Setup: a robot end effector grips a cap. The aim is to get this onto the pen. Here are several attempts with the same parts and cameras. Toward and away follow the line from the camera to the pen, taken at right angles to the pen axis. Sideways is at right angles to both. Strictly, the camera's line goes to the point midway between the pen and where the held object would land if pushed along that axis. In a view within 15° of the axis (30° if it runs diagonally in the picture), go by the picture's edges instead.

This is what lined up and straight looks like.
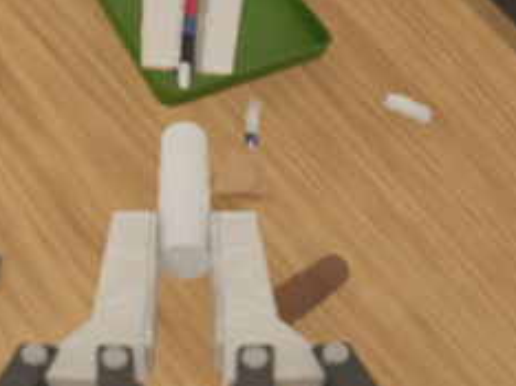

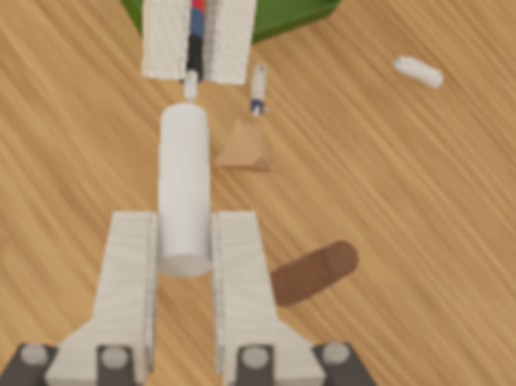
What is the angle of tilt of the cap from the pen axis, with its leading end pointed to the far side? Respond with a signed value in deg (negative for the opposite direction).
-7

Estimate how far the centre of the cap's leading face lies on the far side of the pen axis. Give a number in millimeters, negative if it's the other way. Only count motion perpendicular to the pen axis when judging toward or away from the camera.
0

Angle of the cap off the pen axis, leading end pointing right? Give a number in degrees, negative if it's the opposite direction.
0
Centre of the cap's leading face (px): (184, 118)

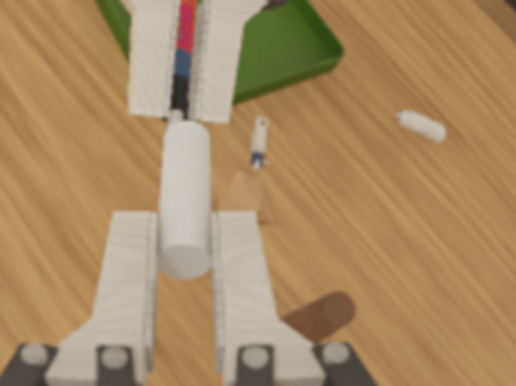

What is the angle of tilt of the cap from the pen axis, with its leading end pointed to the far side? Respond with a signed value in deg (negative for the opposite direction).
0

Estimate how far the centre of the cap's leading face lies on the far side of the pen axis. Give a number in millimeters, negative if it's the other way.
-1

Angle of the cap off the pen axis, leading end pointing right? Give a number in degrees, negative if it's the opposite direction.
0
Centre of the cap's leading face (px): (187, 137)

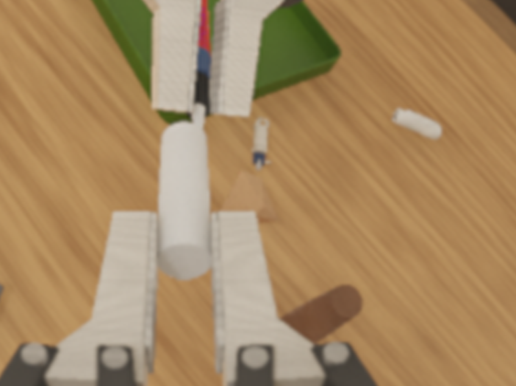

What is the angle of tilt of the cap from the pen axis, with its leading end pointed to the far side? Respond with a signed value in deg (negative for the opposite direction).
0

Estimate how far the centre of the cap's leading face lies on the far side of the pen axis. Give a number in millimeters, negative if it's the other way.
-3

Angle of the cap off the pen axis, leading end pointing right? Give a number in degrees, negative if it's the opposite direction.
0
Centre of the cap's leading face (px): (184, 139)

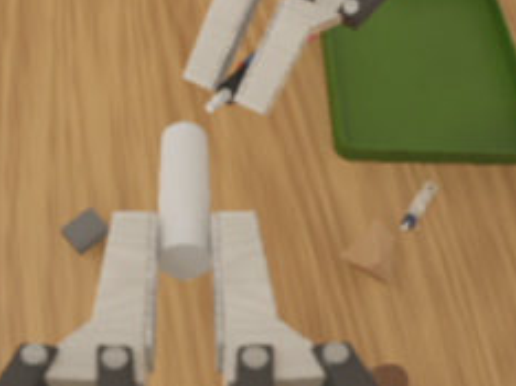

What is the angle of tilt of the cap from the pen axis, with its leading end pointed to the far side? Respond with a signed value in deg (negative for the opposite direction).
21

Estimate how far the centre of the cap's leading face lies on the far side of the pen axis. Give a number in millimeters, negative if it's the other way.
-4

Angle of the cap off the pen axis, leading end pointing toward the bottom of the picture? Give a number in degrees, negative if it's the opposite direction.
-28
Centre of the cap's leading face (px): (184, 139)

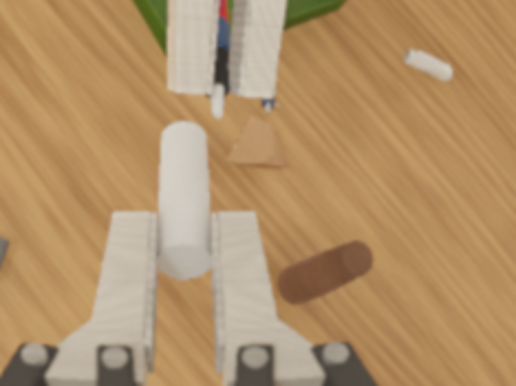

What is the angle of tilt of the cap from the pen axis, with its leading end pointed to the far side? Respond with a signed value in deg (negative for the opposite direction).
8

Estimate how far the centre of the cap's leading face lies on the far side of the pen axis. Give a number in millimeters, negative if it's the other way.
7

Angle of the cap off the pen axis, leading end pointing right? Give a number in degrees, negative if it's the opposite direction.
0
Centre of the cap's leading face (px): (183, 138)

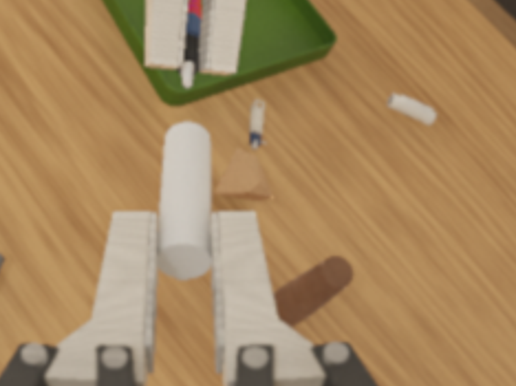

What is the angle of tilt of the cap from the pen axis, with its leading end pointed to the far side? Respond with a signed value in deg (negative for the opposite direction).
0

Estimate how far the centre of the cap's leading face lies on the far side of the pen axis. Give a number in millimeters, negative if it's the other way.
1

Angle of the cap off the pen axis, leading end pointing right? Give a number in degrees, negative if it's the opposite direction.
1
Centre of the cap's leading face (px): (187, 139)

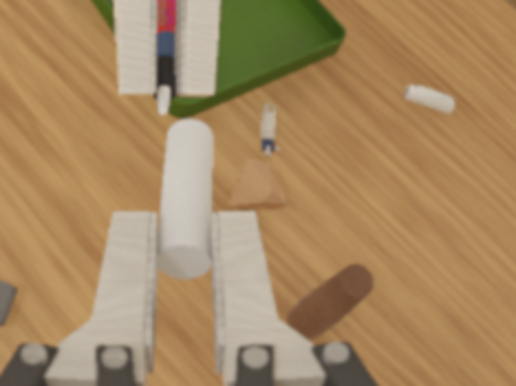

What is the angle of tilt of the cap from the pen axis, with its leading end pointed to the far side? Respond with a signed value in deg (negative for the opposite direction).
-2

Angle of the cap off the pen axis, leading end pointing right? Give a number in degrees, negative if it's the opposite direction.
2
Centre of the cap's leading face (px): (190, 136)
